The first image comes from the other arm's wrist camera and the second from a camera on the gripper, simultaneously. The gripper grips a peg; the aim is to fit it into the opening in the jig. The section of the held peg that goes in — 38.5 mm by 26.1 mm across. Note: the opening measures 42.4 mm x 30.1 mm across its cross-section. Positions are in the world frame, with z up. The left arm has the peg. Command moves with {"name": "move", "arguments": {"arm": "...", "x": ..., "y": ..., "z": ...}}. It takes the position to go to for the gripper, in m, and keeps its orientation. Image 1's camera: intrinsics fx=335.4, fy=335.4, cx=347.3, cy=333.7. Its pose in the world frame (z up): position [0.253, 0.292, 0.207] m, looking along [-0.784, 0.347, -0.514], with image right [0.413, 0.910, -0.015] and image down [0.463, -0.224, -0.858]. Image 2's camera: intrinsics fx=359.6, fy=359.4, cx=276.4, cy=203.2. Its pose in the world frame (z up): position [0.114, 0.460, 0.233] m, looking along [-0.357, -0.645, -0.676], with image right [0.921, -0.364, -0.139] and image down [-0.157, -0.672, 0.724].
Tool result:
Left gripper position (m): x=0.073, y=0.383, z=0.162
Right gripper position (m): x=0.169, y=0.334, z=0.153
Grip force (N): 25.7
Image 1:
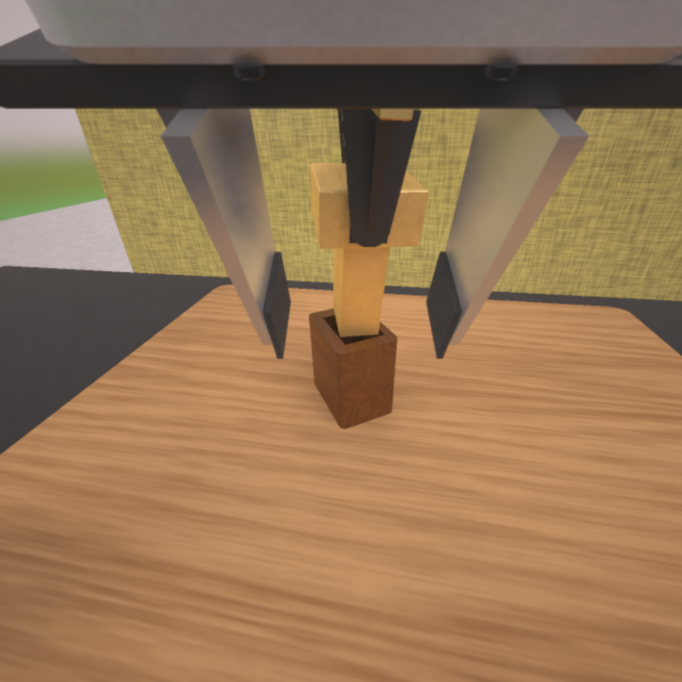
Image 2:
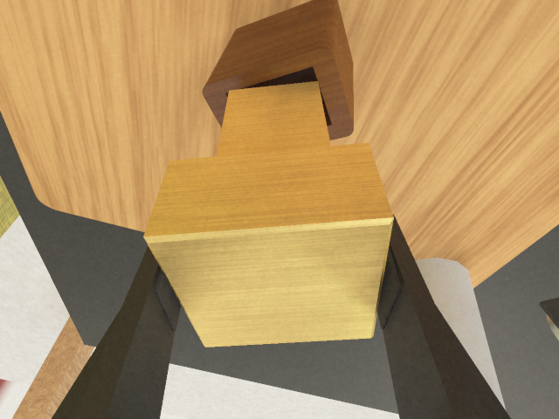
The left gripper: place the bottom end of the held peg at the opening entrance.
{"name": "move", "arguments": {"arm": "left", "x": 0.073, "y": 0.381, "z": 0.156}}
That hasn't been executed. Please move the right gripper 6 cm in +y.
{"name": "move", "arguments": {"arm": "right", "x": 0.169, "y": 0.394, "z": 0.153}}
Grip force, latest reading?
25.7 N
